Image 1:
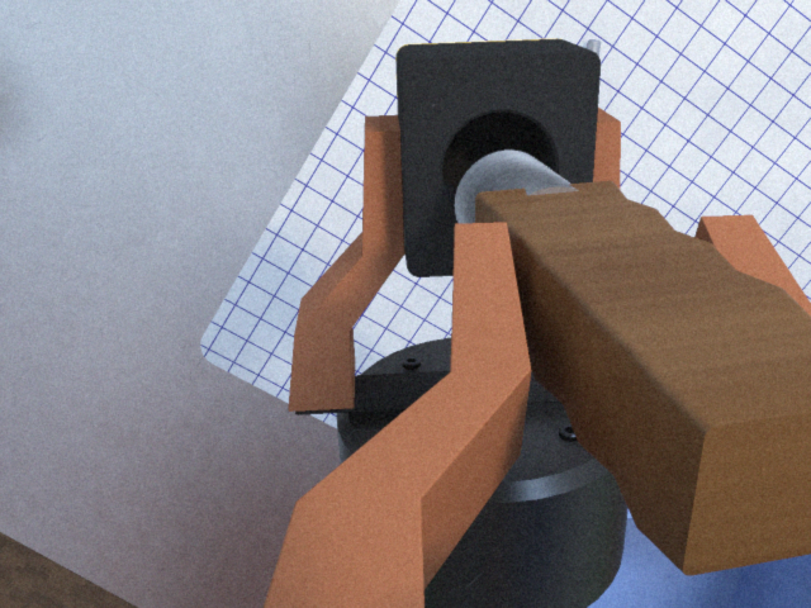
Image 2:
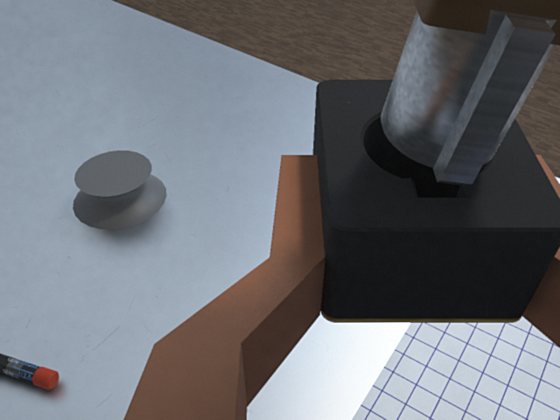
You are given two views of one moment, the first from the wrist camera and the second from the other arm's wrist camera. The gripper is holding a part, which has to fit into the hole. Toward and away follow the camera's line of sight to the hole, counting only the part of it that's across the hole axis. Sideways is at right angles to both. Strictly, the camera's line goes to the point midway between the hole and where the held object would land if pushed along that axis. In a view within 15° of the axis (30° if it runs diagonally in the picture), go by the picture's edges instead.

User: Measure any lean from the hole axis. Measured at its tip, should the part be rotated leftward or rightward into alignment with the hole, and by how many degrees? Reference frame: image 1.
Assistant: Rightward, 7°

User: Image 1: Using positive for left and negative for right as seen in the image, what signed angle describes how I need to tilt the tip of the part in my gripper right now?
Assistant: -7°

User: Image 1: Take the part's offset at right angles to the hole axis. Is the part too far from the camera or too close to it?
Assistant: Too far from the camera, by 4 mm.

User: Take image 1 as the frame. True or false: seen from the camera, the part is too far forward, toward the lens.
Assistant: False

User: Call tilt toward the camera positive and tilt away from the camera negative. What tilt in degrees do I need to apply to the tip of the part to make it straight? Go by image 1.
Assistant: -6°
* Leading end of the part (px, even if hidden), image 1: (502, 199)
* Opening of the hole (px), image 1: (499, 170)
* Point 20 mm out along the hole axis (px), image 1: (517, 199)
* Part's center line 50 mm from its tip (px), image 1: (617, 309)
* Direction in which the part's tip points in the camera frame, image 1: [-0.20, -0.41, 0.89]
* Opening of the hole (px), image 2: (425, 141)
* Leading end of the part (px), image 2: (436, 134)
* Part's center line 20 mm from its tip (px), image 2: (486, 21)
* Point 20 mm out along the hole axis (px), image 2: (450, 36)
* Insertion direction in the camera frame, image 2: [0.00, 0.72, 0.70]
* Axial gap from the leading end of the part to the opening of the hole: 0.005 m
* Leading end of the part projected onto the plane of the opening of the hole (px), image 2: (430, 157)
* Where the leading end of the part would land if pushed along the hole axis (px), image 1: (498, 192)
